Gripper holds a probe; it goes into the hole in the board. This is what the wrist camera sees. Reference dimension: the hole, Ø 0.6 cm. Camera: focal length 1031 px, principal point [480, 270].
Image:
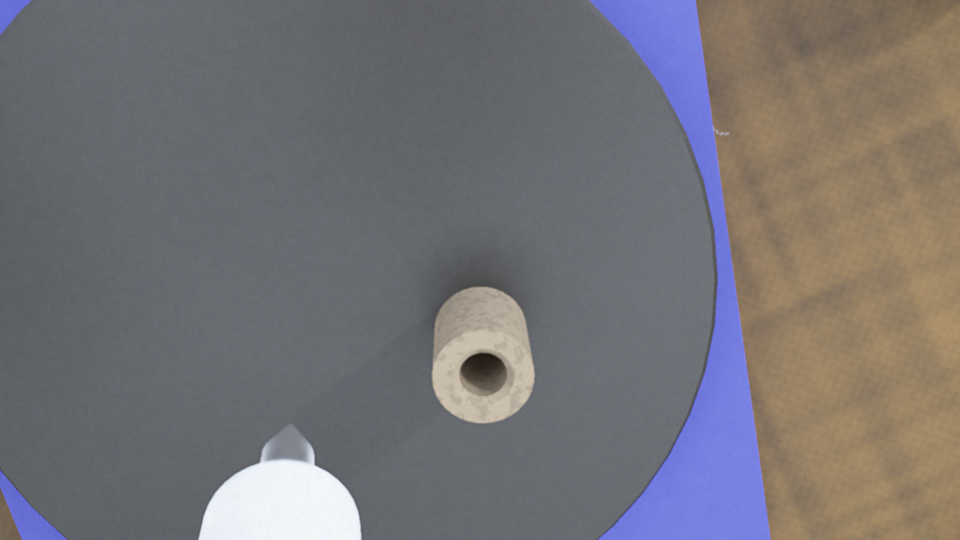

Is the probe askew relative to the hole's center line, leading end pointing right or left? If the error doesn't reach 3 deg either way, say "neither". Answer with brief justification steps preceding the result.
Leading end at [290, 427]
20 mm back along its center line: [283, 517]
If it were straight, that would be at [255, 533]
The difference has a component of 25.6 px right
At about 11.53 px/mm, that's 25.6 / 11.53 = 2.2 mm
Its back end leans asin(2.2 / 20) = 6° that way, so its leading end points left
Final answer: Left
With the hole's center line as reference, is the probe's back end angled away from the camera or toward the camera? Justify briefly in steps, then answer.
Leading end at [290, 427]
20 mm back along its center line: [283, 517]
If it were straight, that would be at [255, 533]
The difference has a component of 17.7 px toward the camera
At about 9.86 px/mm, that's 17.7 / 9.86 = 1.8 mm
Its back end leans asin(1.8 / 20) = 5° that way, so its leading end points away from the camera
Final answer: Toward
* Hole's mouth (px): [483, 377]
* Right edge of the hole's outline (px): [507, 380]
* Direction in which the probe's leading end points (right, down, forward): [-0.15, -0.25, 0.96]
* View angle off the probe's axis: 23 deg
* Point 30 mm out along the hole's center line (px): [491, 509]
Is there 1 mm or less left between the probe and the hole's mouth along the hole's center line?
No
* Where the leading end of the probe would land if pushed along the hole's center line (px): [311, 360]
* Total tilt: 8 deg
